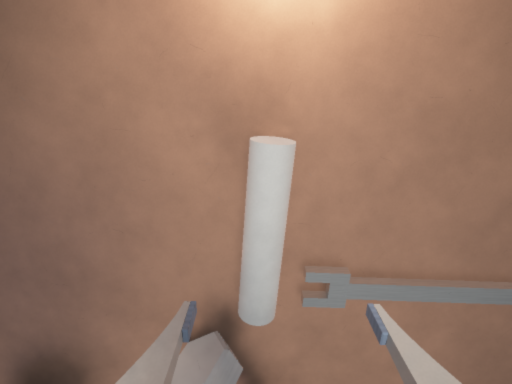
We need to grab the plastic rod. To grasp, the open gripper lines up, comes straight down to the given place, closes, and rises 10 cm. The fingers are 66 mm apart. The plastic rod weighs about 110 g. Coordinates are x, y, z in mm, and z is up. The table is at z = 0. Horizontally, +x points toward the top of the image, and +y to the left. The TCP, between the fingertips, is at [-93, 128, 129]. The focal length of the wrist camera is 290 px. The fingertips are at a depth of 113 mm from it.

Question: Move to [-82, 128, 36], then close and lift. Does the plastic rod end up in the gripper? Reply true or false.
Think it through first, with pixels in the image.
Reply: Open fingertips: [222, 194] and [319, 195]
Their height above the table: 36 mm
Way in: clear.
Between the pads: nothing. They close 4 mm short of it.
Answer: false

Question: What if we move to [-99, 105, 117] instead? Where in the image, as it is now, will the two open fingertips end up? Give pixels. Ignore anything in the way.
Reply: [256, 296] and [407, 298]

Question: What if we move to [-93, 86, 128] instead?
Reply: [303, 303] and [471, 306]
